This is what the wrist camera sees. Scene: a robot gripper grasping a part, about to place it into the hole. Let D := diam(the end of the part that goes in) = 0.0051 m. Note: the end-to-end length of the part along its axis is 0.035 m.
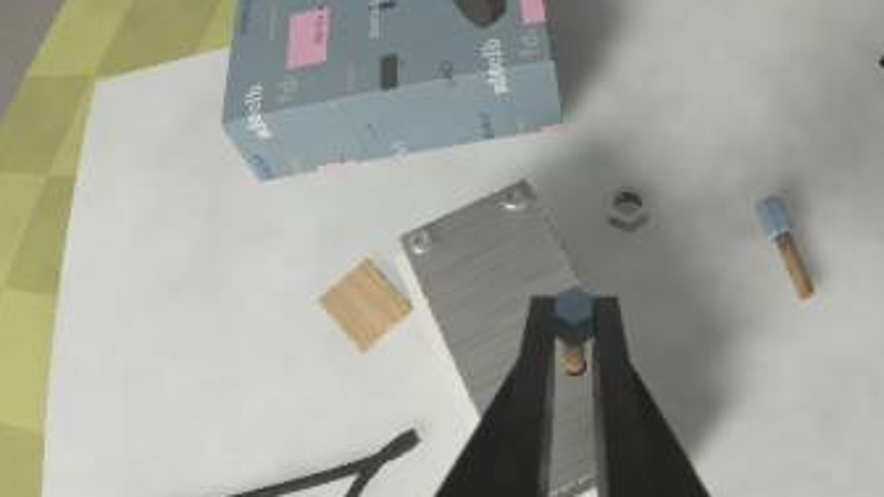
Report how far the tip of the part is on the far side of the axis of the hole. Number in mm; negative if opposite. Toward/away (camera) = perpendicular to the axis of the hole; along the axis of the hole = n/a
-3.3

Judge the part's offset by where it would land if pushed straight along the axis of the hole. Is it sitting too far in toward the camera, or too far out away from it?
Too far in toward the camera

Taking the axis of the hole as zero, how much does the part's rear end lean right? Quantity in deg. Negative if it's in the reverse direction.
4
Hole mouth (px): [575, 364]
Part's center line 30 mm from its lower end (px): [574, 314]
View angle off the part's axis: 19°
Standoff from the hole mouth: 11.1 mm
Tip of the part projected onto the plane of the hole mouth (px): [576, 377]
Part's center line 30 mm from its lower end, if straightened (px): [563, 314]
